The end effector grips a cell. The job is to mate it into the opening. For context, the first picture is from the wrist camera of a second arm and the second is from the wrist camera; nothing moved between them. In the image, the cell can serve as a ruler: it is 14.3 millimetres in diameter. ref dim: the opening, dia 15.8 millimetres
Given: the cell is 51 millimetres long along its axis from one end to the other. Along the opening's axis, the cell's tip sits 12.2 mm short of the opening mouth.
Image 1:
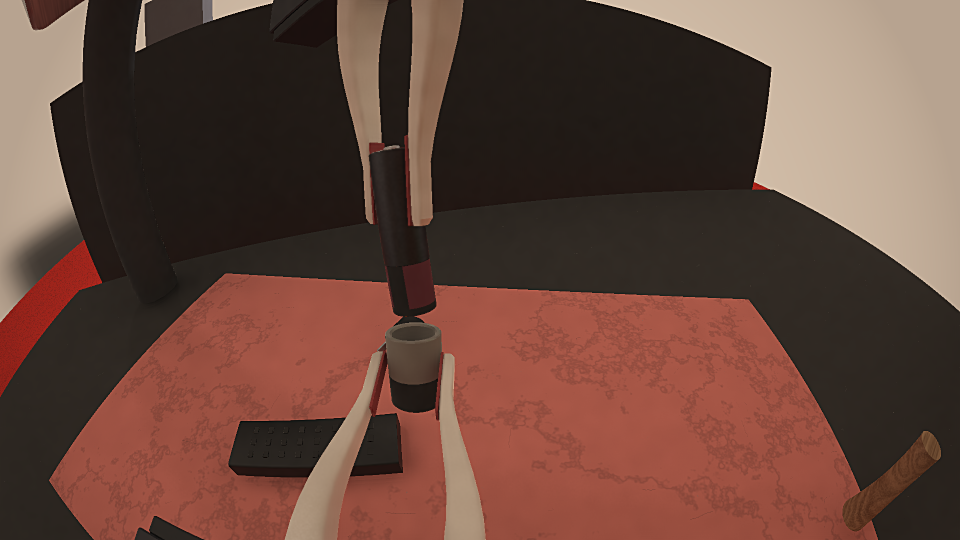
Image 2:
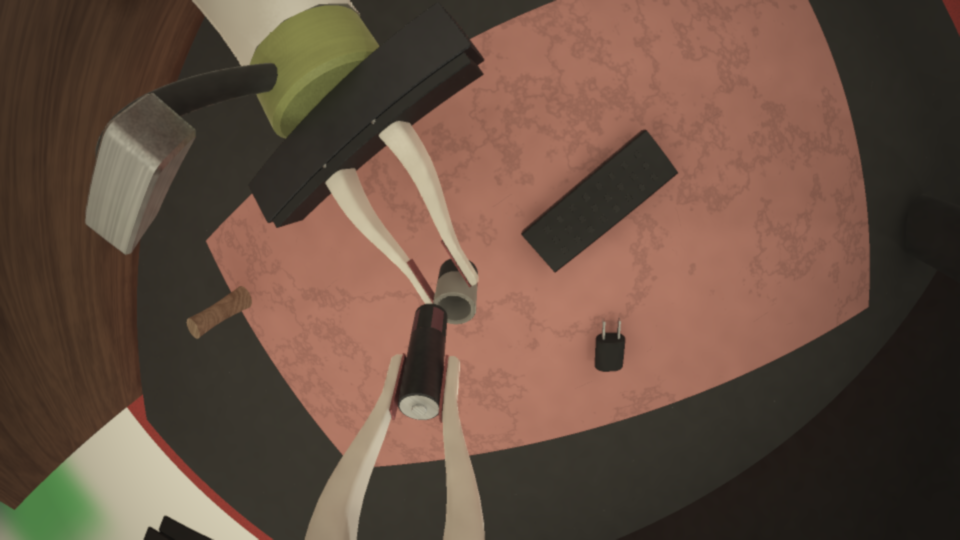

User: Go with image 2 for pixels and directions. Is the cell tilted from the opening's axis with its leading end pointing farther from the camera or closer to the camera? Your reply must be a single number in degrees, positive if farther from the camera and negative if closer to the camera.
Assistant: 7
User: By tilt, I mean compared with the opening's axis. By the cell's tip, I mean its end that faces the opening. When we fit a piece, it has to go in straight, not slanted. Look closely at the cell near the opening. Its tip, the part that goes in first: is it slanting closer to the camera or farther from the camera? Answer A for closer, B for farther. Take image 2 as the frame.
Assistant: B
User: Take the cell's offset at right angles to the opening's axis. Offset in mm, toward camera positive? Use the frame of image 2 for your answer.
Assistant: 5.4 mm
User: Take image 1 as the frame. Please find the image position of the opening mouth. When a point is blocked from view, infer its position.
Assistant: (413, 331)
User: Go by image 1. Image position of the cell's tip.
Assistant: (415, 308)
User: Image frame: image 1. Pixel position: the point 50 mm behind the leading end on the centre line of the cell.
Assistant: (392, 150)
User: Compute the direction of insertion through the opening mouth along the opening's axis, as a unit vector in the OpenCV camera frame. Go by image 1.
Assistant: [-0.01, 0.97, 0.23]
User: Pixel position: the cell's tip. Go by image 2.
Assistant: (431, 316)
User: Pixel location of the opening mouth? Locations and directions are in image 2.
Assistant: (454, 309)
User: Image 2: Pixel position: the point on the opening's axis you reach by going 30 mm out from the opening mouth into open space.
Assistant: (448, 359)
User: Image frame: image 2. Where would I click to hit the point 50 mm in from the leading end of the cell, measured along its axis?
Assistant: (419, 408)
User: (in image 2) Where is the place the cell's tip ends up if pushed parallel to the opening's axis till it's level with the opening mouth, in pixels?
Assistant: (434, 297)
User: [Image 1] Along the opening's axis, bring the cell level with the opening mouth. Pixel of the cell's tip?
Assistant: (416, 343)
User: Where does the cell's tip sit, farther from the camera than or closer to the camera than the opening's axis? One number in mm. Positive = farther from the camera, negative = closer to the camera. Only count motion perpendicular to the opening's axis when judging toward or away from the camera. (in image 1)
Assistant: -11.1
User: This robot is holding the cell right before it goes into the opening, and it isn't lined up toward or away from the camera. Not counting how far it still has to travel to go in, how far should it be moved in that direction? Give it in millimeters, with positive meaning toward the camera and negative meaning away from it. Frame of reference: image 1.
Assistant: -11.1 mm
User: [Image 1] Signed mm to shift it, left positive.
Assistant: 1.0 mm
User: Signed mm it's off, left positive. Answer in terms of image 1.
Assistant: -1.0 mm
